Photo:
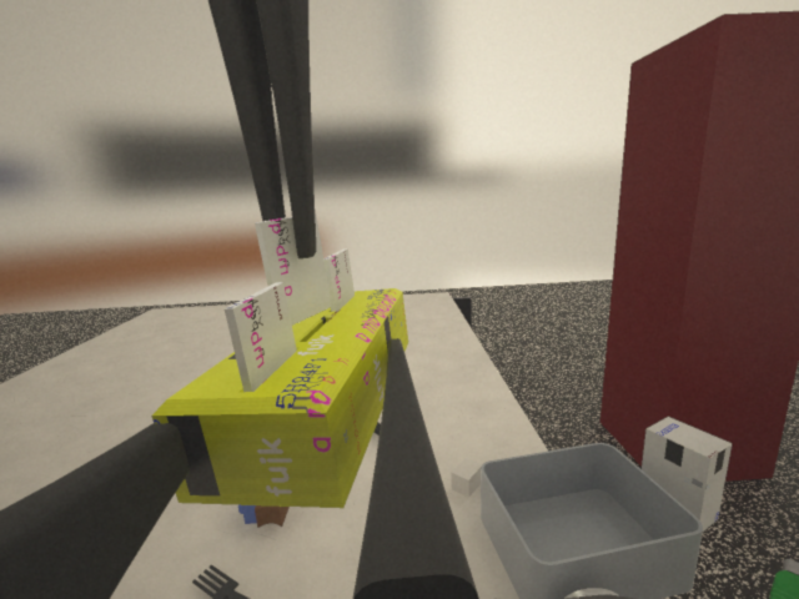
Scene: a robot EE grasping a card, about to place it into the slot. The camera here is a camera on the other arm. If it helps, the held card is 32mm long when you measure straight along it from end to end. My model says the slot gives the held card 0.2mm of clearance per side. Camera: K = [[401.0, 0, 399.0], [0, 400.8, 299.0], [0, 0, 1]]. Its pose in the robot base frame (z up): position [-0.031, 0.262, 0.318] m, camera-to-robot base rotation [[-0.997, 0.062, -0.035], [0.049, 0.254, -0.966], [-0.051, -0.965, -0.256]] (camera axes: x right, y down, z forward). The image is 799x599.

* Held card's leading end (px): [306, 317]
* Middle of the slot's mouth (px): [316, 327]
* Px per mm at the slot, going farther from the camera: 0.9
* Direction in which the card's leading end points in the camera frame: [0.12, 0.96, 0.25]
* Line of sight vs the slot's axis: 73 degrees
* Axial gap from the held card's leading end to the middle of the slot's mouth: 3 mm
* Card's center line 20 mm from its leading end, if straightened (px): [295, 256]
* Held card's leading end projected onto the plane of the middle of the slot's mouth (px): [308, 327]
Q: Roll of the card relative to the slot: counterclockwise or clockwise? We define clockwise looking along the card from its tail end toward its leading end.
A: Clockwise
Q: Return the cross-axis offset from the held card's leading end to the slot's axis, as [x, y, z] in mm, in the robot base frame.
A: [-2.7, 1.1, 0.2]
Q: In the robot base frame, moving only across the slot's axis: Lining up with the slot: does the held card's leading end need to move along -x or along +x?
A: -x
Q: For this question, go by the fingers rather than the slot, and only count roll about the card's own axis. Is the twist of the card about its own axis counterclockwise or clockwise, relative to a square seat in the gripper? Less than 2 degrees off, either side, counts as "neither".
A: Clockwise
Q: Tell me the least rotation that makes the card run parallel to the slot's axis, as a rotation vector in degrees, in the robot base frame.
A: [0, 0, 0]
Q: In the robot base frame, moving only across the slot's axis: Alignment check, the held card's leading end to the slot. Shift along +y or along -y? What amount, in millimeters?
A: 1 mm +y
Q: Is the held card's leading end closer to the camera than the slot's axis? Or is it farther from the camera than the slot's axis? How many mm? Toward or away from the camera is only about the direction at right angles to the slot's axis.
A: 2 mm farther
